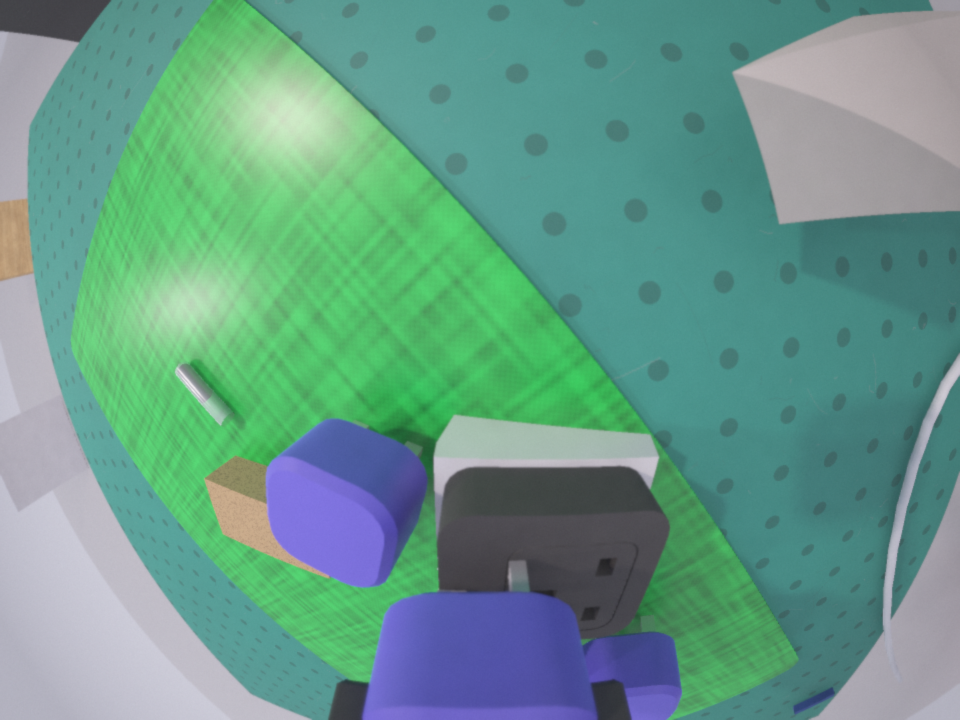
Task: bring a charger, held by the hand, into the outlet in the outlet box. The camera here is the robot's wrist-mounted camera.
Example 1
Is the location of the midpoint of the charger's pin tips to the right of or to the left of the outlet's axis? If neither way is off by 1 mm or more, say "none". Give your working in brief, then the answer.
Tip at (479, 594), outlet at (566, 594)
Gap along the axis ≈ 1.2 mm
Pushed straight in, it lands at (479, 590)
Its miss has a component of 85.8 px left
Scale that way ≈ 3.6 px/mm
Offset = 85.8 / 3.6 = 23.8 mm
=> left

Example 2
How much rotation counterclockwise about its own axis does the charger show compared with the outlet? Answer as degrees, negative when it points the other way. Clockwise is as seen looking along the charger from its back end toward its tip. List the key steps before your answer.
Across its tip, its midline runs from (437, 593) to (521, 593)
Matched to the outlet, that would run from (437, 592) to (521, 594)
So it's rolled about 2° counterclockwise
=> +2

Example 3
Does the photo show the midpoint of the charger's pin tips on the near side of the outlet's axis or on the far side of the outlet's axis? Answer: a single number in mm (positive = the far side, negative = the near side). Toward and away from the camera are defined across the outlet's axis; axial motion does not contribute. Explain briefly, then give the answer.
Tip at (479, 594), outlet at (566, 594)
Gap along the axis ≈ 1.2 mm
Pushed straight in, it lands at (479, 590)
Its miss has a component of 14.1 px to the near side
Scale that way ≈ 2.11 px/mm
Offset = 14.1 / 2.11 = 6.7 mm
=> -6.7
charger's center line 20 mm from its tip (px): (479, 654)
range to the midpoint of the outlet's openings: 12.1 cm
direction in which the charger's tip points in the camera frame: [0.00, -0.30, 0.95]
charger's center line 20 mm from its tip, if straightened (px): (479, 654)
